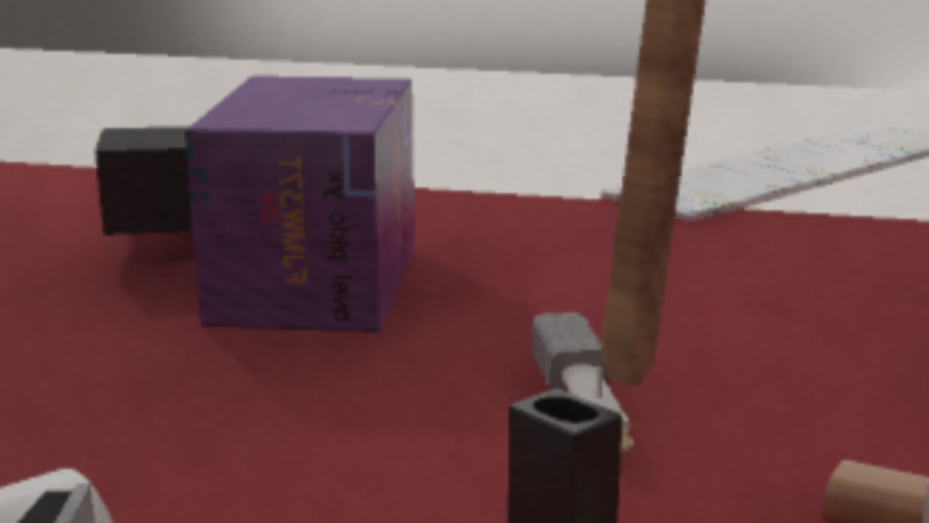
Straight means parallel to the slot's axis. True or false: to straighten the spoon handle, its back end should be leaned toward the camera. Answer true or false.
true
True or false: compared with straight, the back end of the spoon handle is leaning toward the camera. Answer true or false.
false
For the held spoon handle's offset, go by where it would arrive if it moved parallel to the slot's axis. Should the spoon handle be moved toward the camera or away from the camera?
toward the camera
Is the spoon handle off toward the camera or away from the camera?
away from the camera
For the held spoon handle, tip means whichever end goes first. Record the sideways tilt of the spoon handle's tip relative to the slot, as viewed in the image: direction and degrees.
Left, 5°
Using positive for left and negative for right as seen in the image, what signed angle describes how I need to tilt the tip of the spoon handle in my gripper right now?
-5°
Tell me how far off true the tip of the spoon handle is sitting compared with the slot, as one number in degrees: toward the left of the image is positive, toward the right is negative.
5°
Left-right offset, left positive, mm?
-8.9 mm
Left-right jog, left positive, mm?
8.9 mm
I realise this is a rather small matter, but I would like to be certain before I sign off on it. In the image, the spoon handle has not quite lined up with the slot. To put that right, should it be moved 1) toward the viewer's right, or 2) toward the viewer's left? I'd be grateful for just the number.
2
